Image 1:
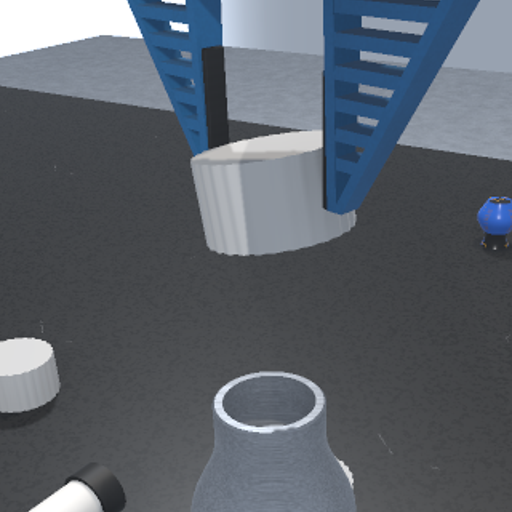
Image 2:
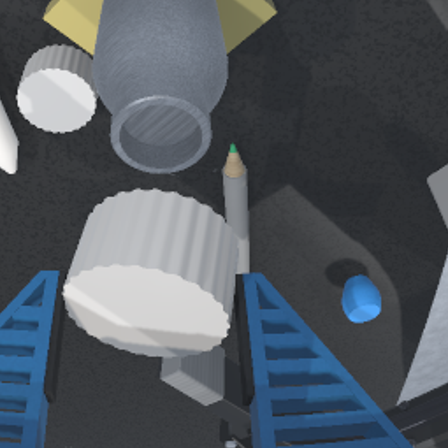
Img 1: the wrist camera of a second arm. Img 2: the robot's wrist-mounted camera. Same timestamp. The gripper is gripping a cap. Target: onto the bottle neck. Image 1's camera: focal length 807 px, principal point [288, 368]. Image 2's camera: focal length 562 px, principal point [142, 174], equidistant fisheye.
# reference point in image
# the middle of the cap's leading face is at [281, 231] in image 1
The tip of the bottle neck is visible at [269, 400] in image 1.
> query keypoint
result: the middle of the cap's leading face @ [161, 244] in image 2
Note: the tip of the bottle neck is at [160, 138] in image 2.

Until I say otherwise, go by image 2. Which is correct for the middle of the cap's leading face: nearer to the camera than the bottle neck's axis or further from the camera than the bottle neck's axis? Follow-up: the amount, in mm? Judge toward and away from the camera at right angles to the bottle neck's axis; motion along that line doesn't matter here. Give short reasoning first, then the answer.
Image 2: leading end at [161, 244], bottle neck at [160, 138]
Image 1: leading end at [281, 231], bottle neck at [269, 400]
Let g be the gap along the axis, d the offset away from image 2's camera, and s the offset to the right in image 2
s ≈ 0.0 mm
In image 2 it looks 23.2 mm out along the axis: 0.64 g + 0.77 d = 23.2
In image 1 it looks 38.3 mm out along the axis: 0.83 g - 0.38 d - 0.4 s = 38.3
Solving: g = 43.4 mm, d = -6.0 mm
So: Nearer, 6.0 mm
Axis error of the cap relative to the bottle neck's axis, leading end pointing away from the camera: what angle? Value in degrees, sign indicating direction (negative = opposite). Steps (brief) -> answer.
If it were straight, the cap would be seen about 51° from end-on
It's seen about 52° from end-on
Its rear end leans 52 - 51 = 1° further from the camera, so its leading end points nearer to the camera
So: -1
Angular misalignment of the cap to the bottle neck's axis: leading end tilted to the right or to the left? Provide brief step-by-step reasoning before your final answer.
Leading end at [161, 244]
10 mm back along its center line: [152, 280]
If it were straight, that would be at [161, 281]
The difference has a component of 8.6 px to the left
At about 4.79 px/mm, that's 8.6 / 4.79 = 1.8 mm
Its rear end leans asin(1.8 / 10) = 10° that way, so its leading end points to the right
So: Right
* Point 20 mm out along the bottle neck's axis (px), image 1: [266, 330]
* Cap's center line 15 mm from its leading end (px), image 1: [270, 165]
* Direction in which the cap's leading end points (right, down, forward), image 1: [0.15, 0.90, 0.41]
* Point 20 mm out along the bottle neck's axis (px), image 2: [161, 188]
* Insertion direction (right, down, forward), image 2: [0.02, -0.69, 0.72]
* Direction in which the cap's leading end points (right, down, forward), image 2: [0.20, -0.69, 0.70]
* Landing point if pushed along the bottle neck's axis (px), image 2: [160, 121]
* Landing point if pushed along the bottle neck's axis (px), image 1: [285, 390]
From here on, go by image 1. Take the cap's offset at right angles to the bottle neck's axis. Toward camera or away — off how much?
4.2 mm away from the camera.
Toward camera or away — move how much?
4.2 mm toward the camera.
